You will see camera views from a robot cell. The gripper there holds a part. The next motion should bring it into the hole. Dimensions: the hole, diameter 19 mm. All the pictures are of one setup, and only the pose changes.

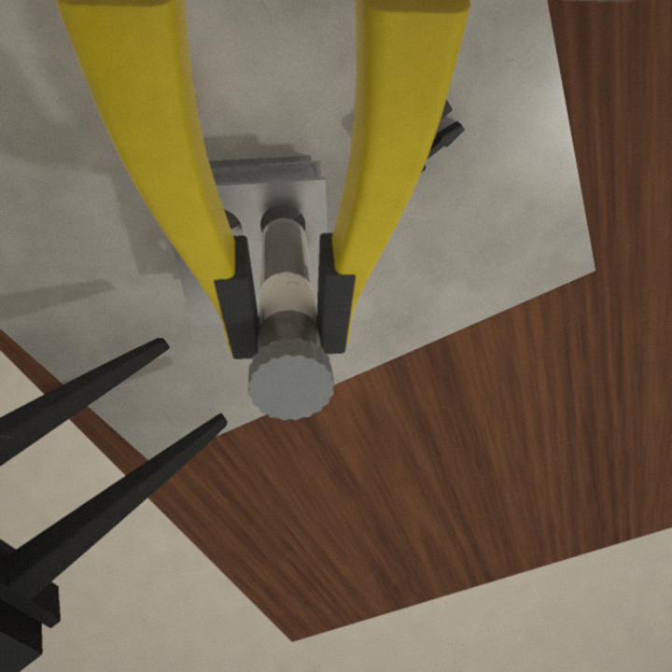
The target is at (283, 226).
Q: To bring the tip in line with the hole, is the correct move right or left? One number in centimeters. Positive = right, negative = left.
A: 0.00
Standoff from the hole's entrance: 1.16 cm

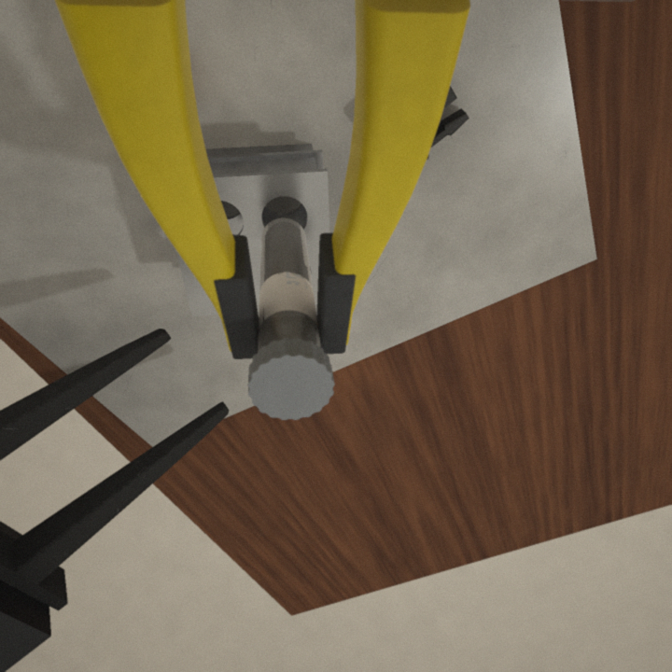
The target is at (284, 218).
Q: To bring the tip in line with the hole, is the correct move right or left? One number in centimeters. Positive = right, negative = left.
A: 0.09
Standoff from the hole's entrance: 1.14 cm

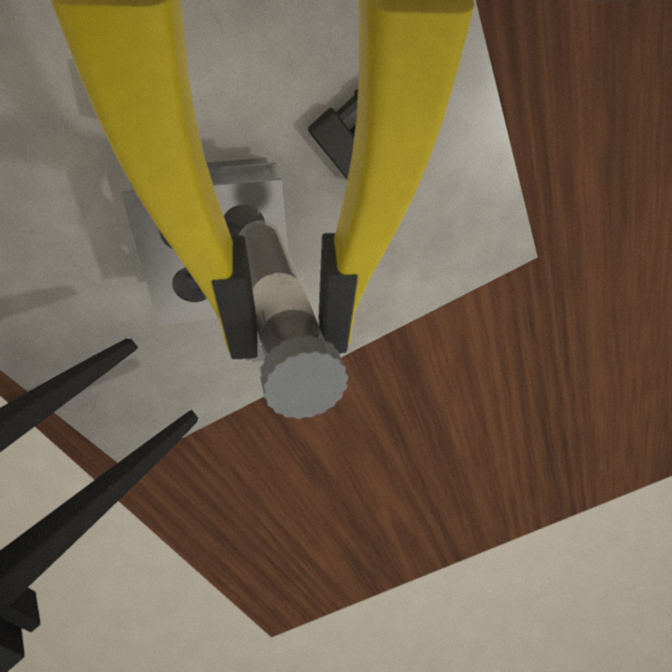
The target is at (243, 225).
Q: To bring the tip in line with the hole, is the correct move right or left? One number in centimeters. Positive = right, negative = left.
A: -0.57
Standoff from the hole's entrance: 2.57 cm

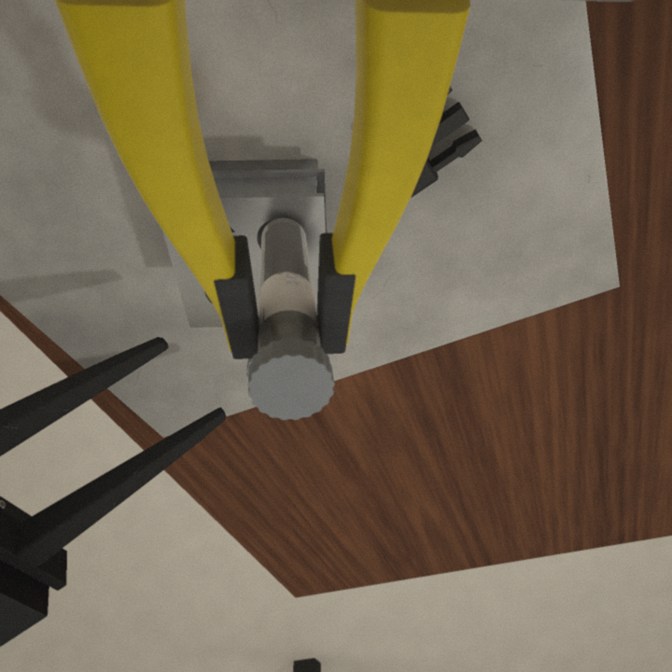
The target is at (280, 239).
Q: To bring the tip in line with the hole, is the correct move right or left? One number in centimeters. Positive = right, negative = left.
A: -0.13
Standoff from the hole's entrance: 0.29 cm

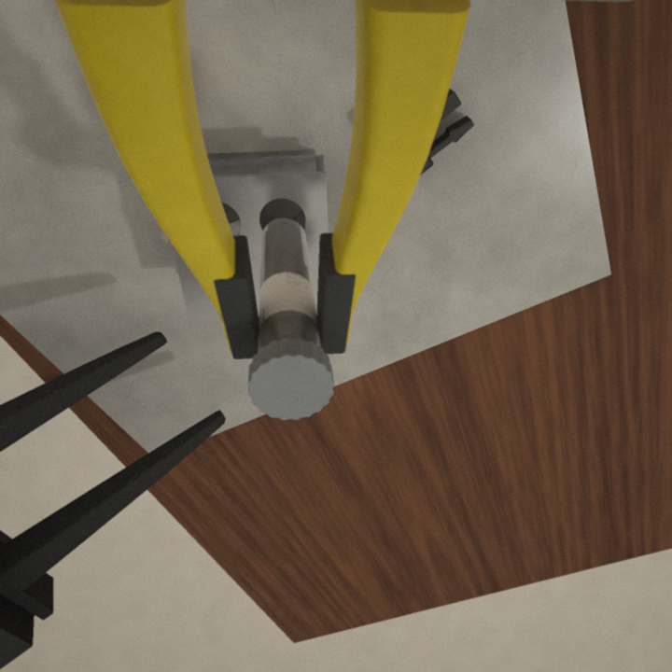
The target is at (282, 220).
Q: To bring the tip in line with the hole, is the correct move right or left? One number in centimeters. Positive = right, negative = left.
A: -0.09
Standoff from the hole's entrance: 0.81 cm

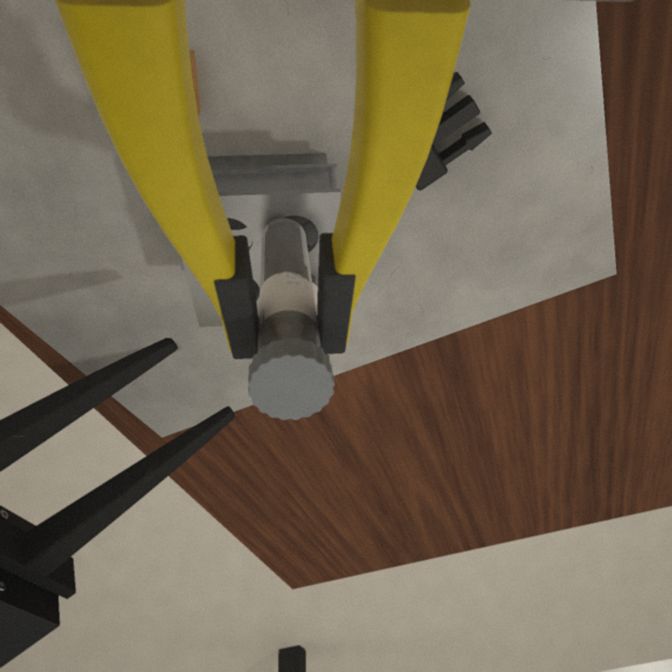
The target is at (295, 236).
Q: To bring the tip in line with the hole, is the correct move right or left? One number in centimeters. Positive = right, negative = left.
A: 0.45
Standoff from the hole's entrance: 0.12 cm

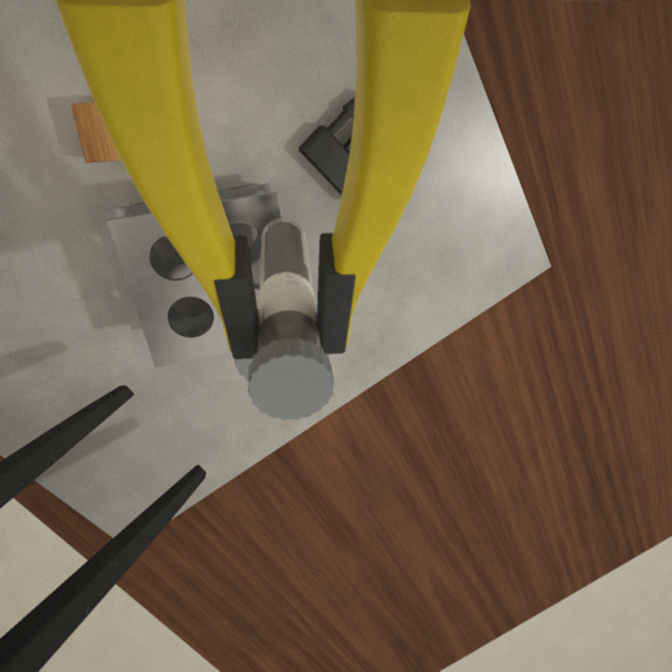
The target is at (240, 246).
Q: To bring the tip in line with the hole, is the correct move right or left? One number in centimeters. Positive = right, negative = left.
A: -1.75
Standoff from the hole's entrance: 0.81 cm

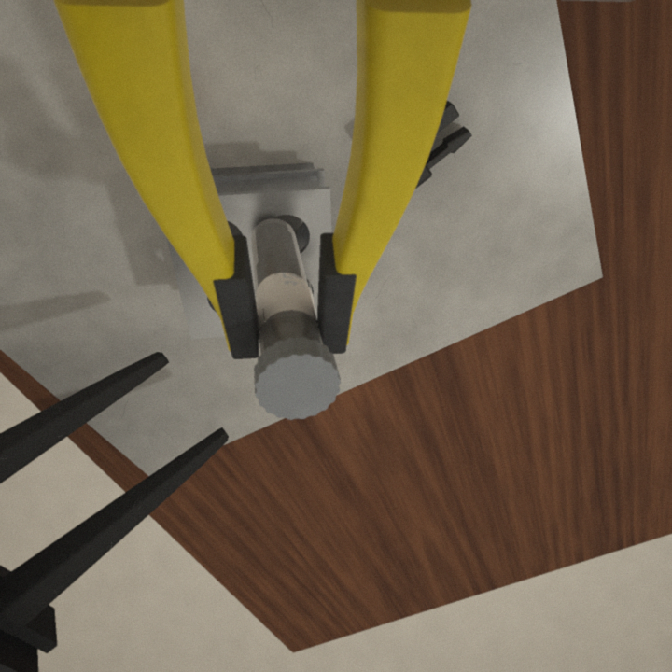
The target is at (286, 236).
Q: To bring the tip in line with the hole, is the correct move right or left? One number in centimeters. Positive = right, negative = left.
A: 0.53
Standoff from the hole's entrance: 0.20 cm
